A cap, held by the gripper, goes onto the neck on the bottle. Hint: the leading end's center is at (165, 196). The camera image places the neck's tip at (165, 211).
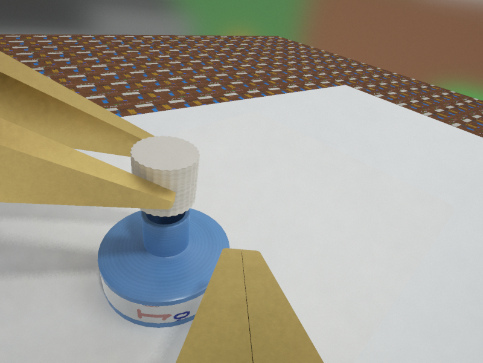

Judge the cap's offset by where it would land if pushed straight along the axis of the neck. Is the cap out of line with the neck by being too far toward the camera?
Yes

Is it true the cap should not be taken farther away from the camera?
No

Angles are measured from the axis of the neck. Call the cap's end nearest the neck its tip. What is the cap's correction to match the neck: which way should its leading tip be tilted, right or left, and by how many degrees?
Right, 2 degrees

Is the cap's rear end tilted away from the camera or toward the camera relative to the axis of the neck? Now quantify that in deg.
toward, 1°
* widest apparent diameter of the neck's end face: 47 px
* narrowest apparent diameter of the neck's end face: 29 px
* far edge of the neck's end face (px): (165, 197)
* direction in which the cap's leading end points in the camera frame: [-0.16, 0.80, 0.58]
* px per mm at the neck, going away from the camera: 1.4
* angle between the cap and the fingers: 76°
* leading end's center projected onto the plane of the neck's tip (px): (165, 213)
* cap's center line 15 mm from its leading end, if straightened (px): (164, 168)
